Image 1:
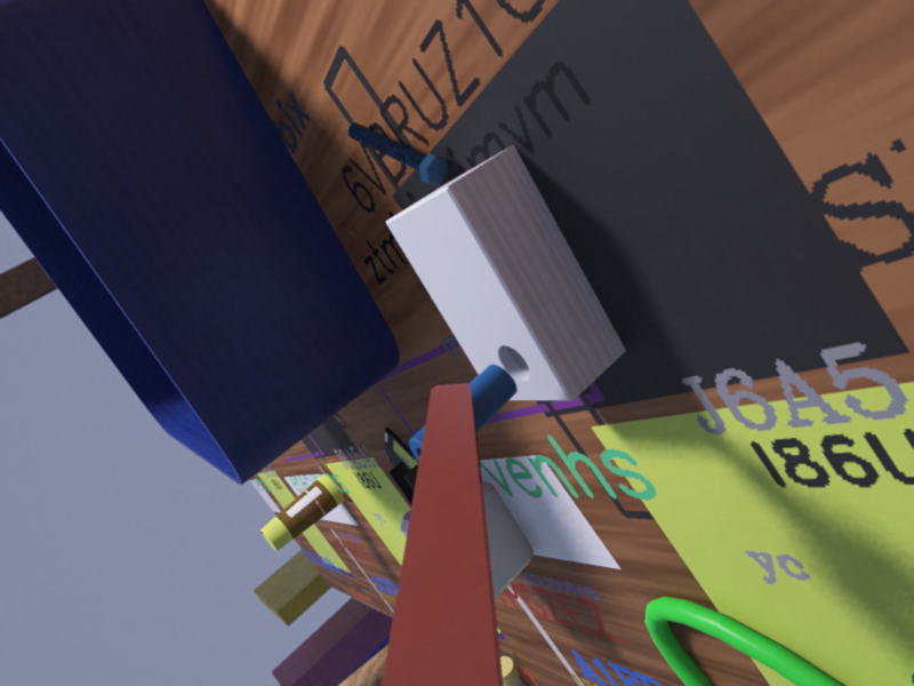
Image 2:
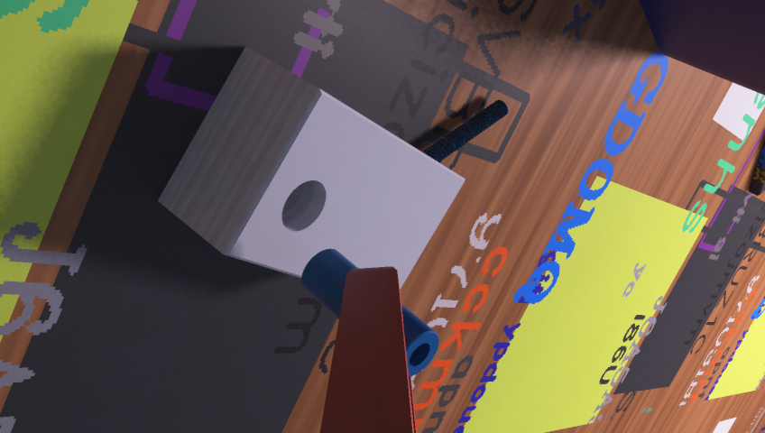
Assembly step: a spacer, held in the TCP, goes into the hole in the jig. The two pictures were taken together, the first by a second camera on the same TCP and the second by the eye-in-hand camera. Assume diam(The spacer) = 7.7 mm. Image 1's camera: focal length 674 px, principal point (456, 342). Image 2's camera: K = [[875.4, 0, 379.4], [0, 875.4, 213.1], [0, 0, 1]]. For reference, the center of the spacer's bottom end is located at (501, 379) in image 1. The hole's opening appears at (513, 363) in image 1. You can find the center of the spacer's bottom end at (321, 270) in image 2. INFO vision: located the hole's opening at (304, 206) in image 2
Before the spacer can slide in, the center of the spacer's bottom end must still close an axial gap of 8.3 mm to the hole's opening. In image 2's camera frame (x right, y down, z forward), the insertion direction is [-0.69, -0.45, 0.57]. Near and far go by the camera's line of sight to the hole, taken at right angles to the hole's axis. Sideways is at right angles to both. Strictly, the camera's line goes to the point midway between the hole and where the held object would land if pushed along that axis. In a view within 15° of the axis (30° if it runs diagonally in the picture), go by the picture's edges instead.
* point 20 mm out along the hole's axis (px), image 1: (446, 420)
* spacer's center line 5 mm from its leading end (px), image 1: (485, 395)
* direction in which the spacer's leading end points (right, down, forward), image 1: [0.66, -0.58, 0.48]
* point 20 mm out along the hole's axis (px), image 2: (393, 268)
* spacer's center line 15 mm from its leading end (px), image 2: (384, 324)
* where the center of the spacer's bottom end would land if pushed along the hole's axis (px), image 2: (287, 244)
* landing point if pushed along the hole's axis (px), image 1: (529, 356)
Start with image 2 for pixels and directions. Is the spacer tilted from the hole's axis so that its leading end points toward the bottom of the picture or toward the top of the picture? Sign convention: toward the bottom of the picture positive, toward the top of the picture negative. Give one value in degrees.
-2.9
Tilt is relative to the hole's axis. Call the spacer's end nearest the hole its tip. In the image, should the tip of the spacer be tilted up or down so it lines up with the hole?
down
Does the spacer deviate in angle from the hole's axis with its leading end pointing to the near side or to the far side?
far side
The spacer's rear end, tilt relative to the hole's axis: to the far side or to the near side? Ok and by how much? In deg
2.3° to the near side
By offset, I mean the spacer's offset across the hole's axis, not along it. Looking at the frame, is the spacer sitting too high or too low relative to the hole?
Too low
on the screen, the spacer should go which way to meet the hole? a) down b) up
b
